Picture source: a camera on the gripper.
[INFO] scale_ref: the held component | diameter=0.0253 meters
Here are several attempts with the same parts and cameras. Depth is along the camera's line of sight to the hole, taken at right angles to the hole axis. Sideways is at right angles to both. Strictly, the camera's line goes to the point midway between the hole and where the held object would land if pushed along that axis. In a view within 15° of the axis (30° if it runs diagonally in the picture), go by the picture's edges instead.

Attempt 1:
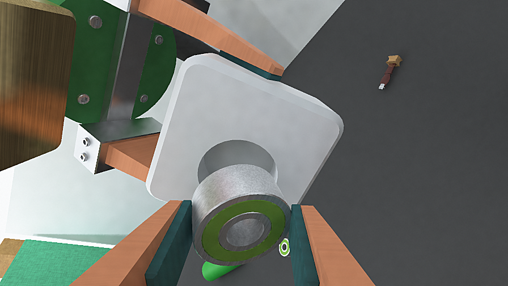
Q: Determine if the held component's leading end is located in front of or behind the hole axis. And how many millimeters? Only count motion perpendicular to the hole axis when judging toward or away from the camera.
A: 2.1 mm behind

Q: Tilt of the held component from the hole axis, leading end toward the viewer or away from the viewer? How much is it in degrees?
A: 5° toward

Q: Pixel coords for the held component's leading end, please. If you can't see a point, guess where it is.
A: x=236, y=200

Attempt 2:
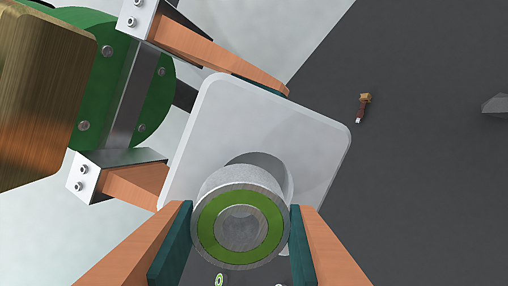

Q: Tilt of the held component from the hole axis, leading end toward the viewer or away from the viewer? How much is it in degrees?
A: 3° toward

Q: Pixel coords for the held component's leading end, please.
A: x=240, y=203

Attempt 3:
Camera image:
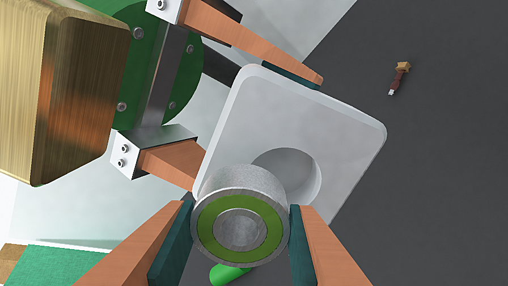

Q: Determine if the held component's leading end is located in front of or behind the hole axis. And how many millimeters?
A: 1.5 mm in front

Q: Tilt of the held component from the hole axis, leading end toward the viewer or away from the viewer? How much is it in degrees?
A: 0°

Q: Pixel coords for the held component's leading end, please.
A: x=243, y=201

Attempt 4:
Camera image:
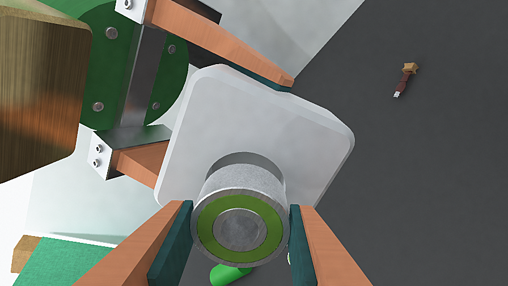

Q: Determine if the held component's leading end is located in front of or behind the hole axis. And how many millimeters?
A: 0.0 mm

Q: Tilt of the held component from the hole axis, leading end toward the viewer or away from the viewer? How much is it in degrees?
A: 0°

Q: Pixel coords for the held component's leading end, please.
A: x=243, y=201

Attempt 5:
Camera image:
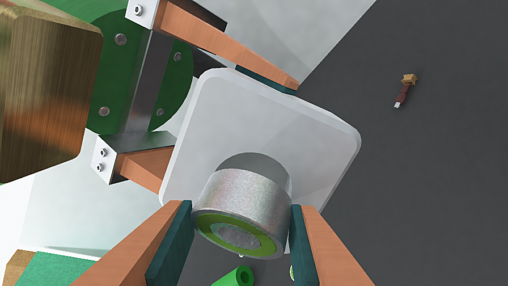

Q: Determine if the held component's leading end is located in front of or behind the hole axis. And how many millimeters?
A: 2.0 mm in front

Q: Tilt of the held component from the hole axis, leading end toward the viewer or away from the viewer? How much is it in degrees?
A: 28° toward

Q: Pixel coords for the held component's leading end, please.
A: x=248, y=197

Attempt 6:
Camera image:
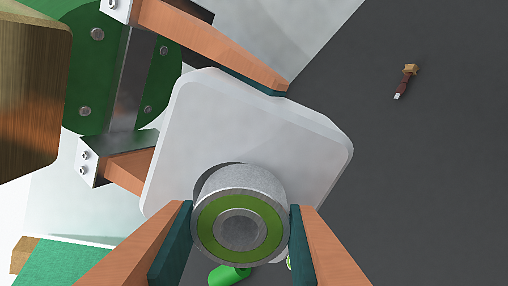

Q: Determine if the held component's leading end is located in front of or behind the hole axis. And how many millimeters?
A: 1.0 mm in front

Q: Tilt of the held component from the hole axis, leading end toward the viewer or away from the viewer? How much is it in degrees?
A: 0°

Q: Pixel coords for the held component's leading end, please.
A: x=243, y=201

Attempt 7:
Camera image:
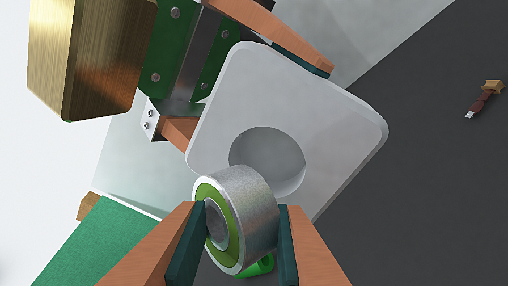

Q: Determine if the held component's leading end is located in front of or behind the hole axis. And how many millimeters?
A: 7.3 mm behind

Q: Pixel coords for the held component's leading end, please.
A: x=248, y=207

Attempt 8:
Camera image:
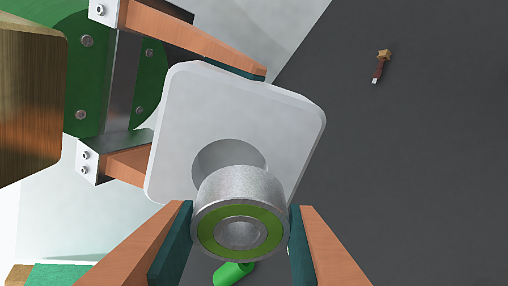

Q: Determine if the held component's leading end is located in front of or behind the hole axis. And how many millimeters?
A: 0.8 mm behind

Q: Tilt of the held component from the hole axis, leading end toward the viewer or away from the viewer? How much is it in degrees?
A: 11° toward

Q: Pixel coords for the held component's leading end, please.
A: x=241, y=199
